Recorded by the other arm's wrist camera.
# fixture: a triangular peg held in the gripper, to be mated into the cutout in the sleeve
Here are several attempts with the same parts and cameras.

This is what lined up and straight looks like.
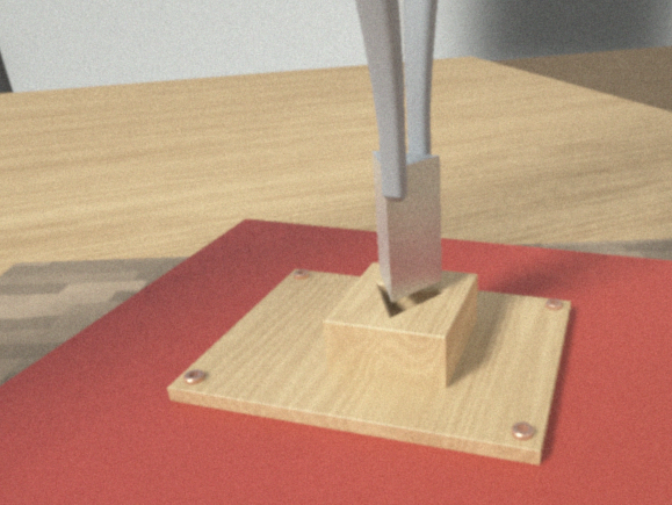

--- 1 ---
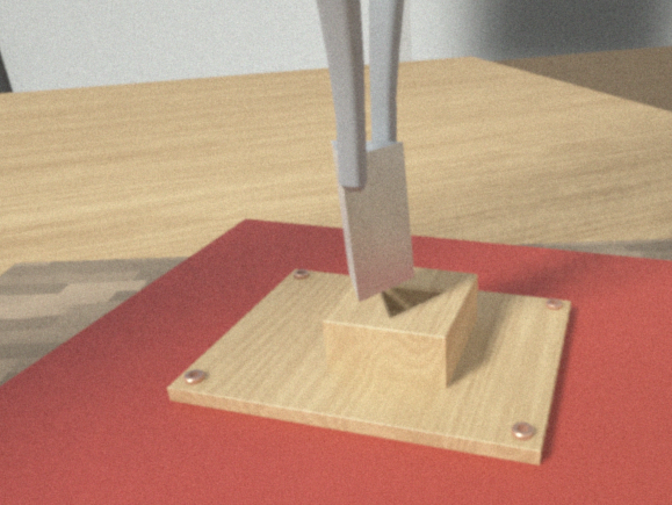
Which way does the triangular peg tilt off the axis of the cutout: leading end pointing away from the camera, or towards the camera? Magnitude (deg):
1° towards

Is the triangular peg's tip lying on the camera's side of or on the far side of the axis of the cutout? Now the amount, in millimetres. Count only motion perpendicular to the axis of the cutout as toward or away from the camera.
11 mm to the camera's side
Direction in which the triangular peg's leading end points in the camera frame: [0.05, 0.89, 0.46]
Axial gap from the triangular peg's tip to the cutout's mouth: 10 mm

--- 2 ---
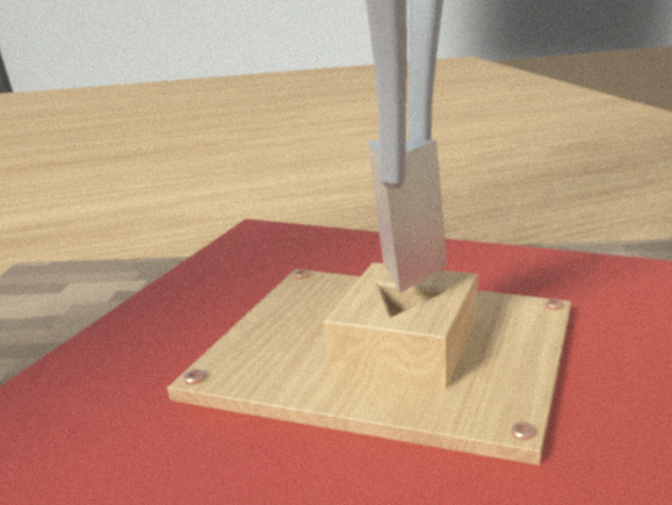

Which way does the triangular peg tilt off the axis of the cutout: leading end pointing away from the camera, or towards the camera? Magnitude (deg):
2° away

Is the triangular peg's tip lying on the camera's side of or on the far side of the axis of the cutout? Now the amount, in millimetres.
1 mm to the camera's side
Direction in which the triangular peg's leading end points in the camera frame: [0.07, 0.86, 0.50]
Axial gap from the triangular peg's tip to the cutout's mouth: 8 mm

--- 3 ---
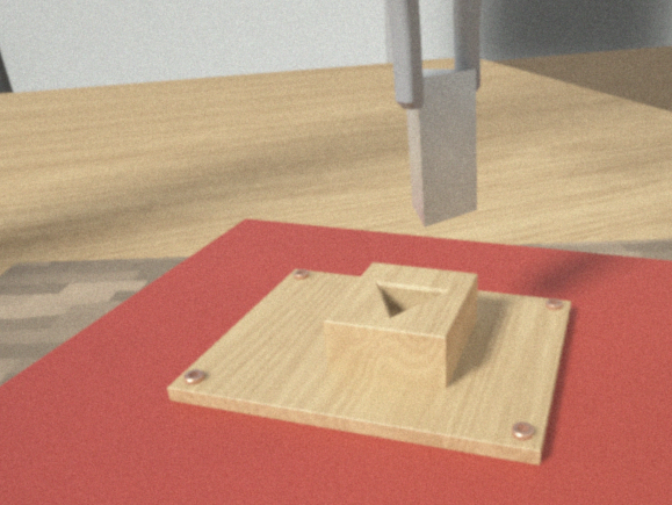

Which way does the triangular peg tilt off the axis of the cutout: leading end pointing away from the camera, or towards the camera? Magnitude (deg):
2° towards

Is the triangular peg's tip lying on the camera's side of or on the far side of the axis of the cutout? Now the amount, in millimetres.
0 mm
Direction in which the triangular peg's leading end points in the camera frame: [0.03, 0.90, 0.44]
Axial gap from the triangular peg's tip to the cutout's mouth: 26 mm

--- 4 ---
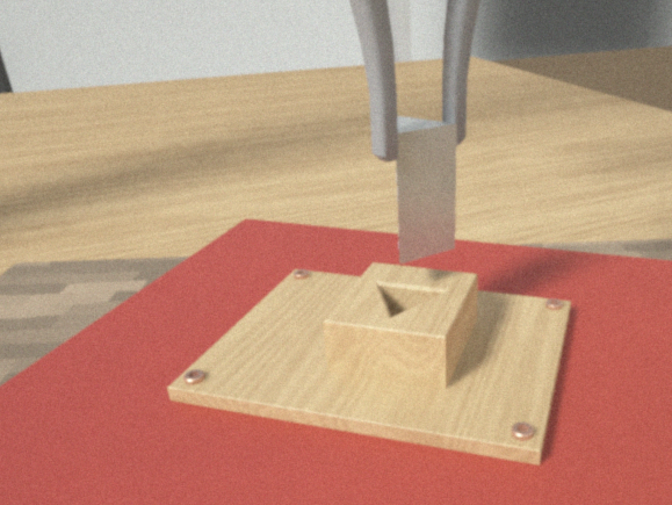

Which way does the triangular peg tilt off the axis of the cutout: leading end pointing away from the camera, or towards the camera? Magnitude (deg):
0°

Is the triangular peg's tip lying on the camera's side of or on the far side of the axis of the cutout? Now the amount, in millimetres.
10 mm to the far side
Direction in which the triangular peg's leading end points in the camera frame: [-0.01, 0.88, 0.48]
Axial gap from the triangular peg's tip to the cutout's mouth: 11 mm

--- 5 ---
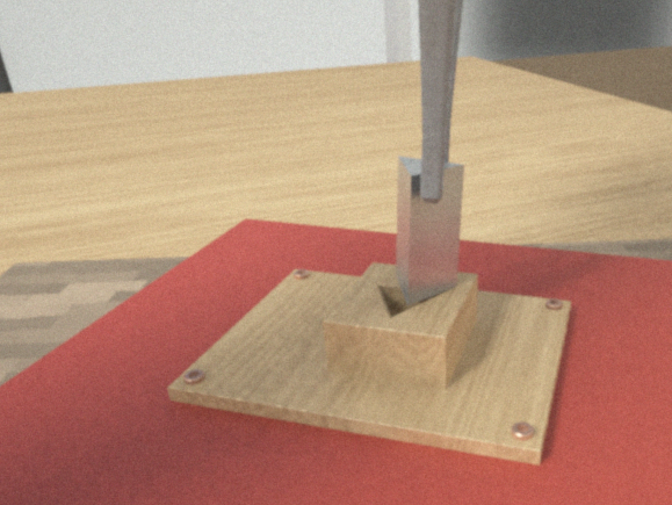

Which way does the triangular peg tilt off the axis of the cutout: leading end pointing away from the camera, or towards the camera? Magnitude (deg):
1° towards

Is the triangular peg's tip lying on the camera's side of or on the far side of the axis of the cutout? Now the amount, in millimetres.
2 mm to the far side
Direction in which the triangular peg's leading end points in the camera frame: [-0.05, 0.89, 0.45]
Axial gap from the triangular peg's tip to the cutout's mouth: 1 mm

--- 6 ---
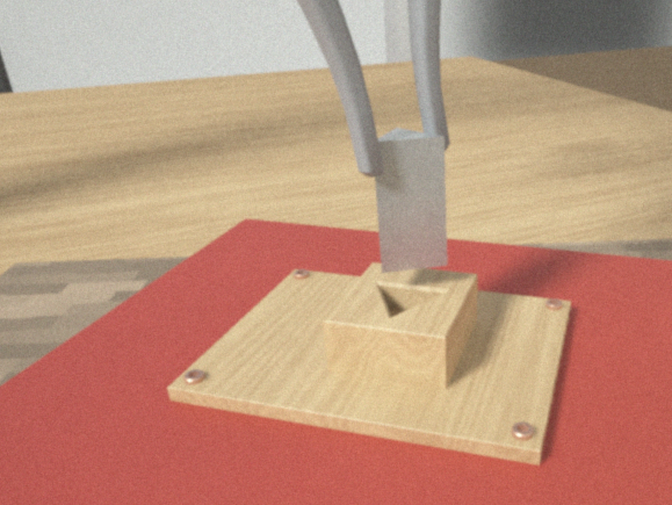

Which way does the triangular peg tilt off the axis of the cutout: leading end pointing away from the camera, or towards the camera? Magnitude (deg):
3° towards

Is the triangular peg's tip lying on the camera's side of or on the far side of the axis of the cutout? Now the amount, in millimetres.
6 mm to the far side
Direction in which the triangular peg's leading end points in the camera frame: [0.02, 0.91, 0.42]
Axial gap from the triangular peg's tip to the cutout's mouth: 8 mm

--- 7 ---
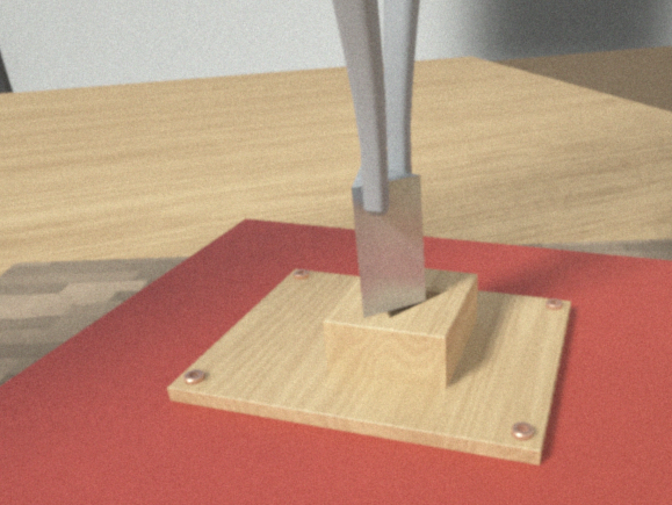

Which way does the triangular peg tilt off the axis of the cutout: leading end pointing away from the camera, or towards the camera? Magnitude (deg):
0°

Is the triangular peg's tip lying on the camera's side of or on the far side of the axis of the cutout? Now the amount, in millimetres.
3 mm to the camera's side
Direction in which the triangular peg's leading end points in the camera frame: [0.02, 0.88, 0.47]
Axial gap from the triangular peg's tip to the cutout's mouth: 0 mm
